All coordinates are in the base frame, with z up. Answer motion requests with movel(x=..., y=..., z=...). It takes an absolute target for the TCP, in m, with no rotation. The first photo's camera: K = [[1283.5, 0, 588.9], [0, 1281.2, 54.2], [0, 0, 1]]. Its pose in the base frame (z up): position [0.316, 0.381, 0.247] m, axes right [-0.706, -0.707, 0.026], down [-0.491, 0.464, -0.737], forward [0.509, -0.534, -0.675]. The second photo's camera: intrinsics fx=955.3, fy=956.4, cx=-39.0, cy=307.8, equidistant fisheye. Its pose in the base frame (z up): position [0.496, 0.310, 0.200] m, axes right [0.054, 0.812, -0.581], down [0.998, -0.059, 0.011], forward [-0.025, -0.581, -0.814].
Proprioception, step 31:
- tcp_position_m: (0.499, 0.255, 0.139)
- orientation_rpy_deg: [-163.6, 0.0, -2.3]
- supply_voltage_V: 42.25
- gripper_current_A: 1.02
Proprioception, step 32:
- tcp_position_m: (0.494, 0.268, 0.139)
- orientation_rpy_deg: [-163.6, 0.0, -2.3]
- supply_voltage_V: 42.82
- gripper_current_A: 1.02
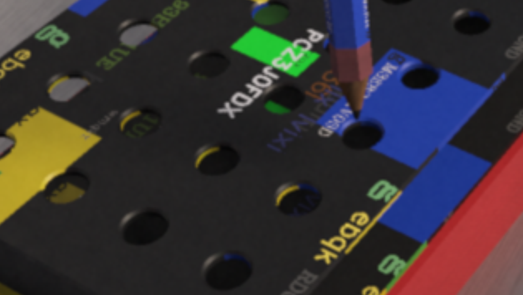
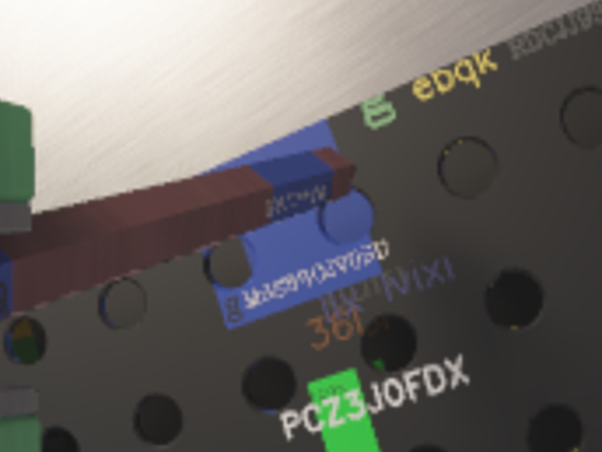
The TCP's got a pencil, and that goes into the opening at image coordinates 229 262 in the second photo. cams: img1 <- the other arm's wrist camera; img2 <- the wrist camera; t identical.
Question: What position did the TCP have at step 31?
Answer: (0.499, 0.255, 0.139)
